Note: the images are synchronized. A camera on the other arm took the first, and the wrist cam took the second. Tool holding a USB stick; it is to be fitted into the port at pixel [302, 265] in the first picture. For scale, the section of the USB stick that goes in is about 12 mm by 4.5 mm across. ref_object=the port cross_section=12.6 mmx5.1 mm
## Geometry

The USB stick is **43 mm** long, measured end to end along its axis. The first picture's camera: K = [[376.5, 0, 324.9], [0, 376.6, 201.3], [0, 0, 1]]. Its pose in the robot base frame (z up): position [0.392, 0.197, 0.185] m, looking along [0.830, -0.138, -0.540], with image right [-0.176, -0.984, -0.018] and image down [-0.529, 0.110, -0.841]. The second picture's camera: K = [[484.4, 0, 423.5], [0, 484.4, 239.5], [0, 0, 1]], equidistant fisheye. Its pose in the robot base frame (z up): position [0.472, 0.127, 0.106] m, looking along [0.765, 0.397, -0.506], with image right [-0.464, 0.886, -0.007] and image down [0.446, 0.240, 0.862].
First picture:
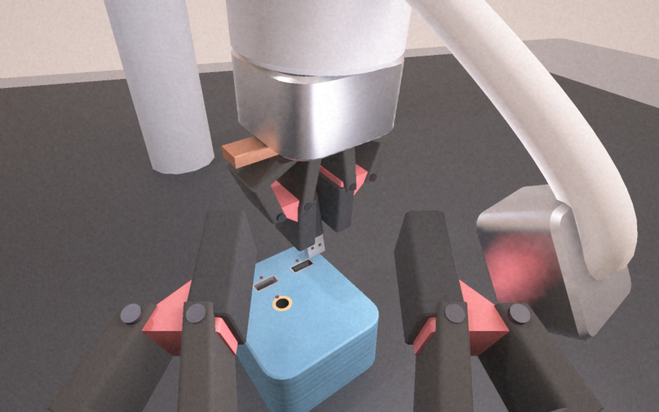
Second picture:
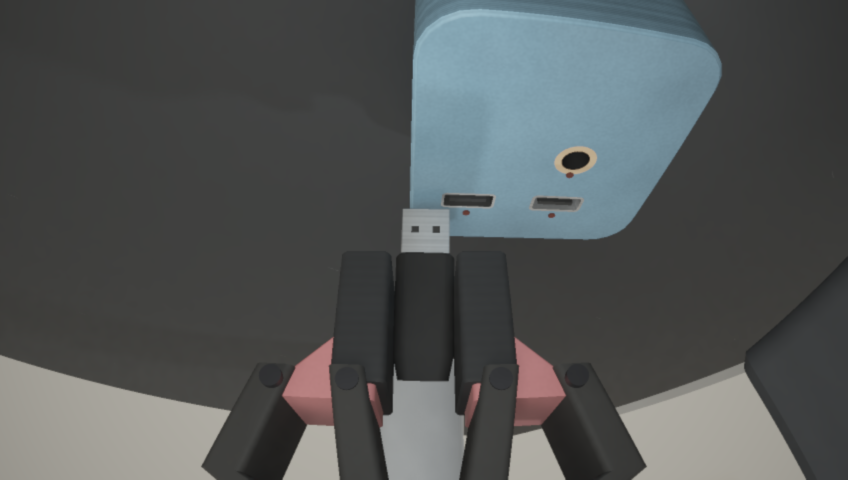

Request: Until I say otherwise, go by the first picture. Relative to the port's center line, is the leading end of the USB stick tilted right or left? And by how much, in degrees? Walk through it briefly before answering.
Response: Leading end at (315, 253)
10 mm back along its center line: (312, 238)
If it were straight, that would be at (314, 240)
The difference has a component of 1.7 px left
At about 1.7 px/mm, that's 1.7 / 1.7 = 1.0 mm
Its rear end leans asin(1.0 / 10) = 6° that way, so its leading end points right
=> Right, 6°
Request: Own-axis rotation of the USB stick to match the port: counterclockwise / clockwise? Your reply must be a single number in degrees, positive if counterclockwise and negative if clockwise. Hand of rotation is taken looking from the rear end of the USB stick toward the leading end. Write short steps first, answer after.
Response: Across its leading end, its midline runs from (307, 257) to (323, 249)
Matched to the port, that would run from (306, 257) to (323, 249)
So it's rolled about 2° counterclockwise
=> -2
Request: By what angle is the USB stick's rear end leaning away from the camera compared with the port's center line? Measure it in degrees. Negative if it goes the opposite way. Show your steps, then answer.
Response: Leading end at (315, 253)
10 mm back along its center line: (312, 238)
If it were straight, that would be at (314, 240)
The difference has a component of 1.9 px away from the camera
At about 1.06 px/mm, that's 1.9 / 1.06 = 1.8 mm
Its rear end leans asin(1.8 / 10) = 10° that way, so its leading end points towards the camera
=> 10
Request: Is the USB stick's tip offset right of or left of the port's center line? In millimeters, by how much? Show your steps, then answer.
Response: Leading end at (315, 253), port at (302, 265)
Gap along the axis ≈ 2.5 mm
Pushed straight in, it lands at (315, 256)
Its miss has a component of 13.9 px right
Scale that way ≈ 1.69 px/mm
Offset = 13.9 / 1.69 = 8.2 mm
=> Right, 8.2 mm
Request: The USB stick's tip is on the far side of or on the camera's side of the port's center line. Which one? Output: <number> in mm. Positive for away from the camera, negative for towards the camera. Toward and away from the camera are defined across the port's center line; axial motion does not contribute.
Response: 7.3
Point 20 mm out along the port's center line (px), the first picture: (300, 238)
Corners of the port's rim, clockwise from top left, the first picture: (290, 267), (308, 259), (313, 263), (295, 272)
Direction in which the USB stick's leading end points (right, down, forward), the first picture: [0.13, 0.91, 0.39]
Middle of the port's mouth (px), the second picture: (468, 200)
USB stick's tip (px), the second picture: (426, 211)
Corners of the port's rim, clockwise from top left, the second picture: (444, 194), (493, 195), (490, 206), (443, 205)
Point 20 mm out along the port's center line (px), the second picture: (471, 269)
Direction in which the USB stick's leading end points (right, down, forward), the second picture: [0.02, -0.95, 0.32]
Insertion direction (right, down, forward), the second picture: [0.01, -0.86, 0.51]
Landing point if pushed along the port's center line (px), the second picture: (426, 203)
